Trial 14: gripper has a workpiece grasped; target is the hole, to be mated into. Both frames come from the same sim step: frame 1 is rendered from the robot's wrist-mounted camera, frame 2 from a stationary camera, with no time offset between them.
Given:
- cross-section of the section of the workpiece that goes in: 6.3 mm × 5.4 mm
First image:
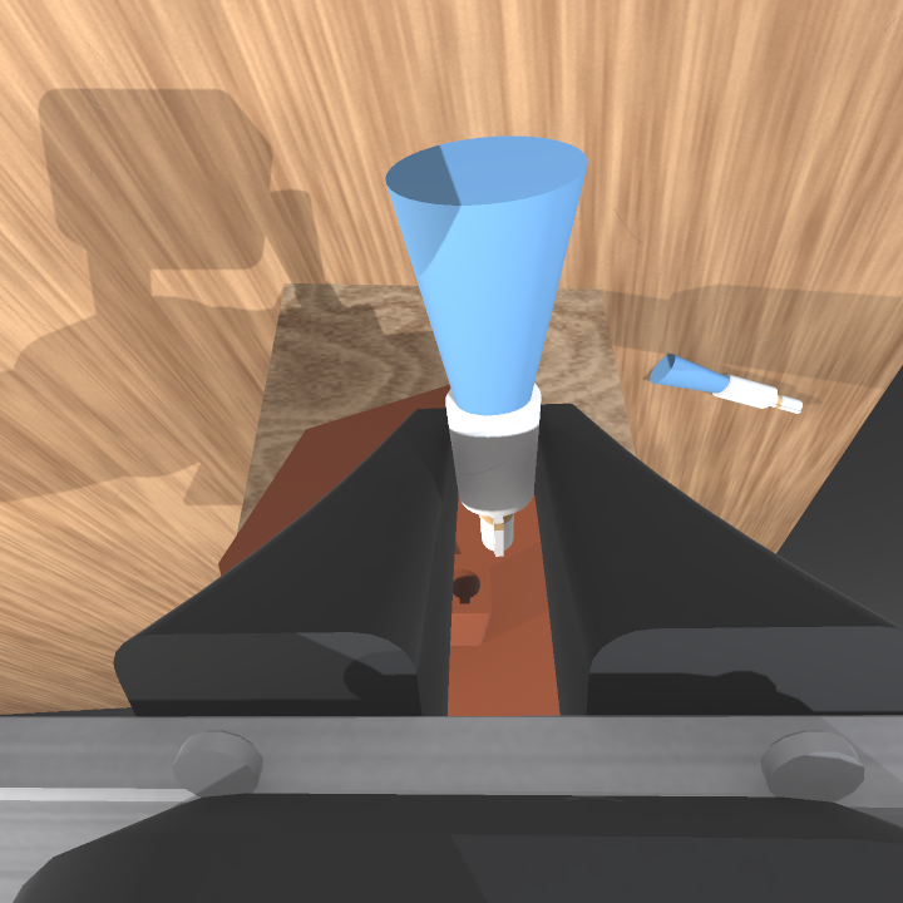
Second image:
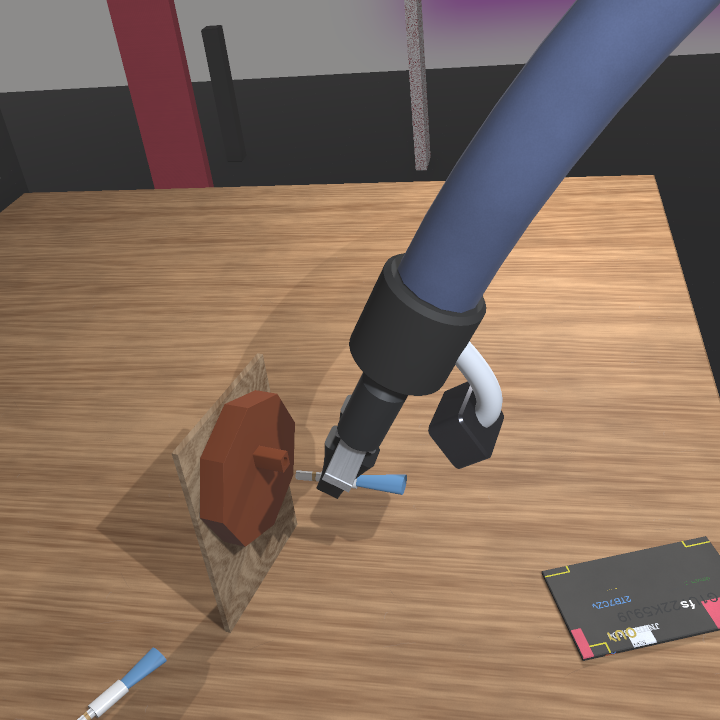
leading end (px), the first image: (497, 537)
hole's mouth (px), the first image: (464, 583)
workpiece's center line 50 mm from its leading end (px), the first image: (491, 338)
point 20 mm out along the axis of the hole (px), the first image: (472, 534)
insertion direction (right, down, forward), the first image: [-0.04, 0.55, 0.84]
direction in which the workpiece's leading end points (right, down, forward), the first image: [0.08, 0.52, 0.85]
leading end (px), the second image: (297, 475)
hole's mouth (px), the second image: (285, 461)
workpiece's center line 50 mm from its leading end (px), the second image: (374, 482)
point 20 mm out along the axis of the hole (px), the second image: (313, 467)
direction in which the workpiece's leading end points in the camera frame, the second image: [-0.96, -0.04, 0.28]
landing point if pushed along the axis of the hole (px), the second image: (282, 472)
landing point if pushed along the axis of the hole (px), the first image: (492, 560)
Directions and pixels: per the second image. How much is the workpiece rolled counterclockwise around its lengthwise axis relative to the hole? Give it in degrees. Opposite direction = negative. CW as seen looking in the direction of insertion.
+2
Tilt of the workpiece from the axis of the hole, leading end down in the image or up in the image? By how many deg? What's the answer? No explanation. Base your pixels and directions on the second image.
down, 6°
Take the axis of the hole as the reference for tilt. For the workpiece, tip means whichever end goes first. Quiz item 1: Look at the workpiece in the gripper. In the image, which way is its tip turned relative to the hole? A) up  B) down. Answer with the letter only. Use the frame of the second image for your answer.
B
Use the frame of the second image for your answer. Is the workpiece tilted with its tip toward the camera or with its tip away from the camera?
It's tilted 4° with its tip toward the camera.
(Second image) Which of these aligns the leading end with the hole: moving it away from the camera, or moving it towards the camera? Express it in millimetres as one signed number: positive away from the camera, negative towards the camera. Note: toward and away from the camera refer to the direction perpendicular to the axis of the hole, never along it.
+0.6
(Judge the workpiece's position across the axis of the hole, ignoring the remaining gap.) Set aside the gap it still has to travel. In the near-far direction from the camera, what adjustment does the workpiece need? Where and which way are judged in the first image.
Move it nearer the camera.
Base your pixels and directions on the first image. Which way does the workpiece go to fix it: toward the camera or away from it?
Toward the camera, 5.3 mm.
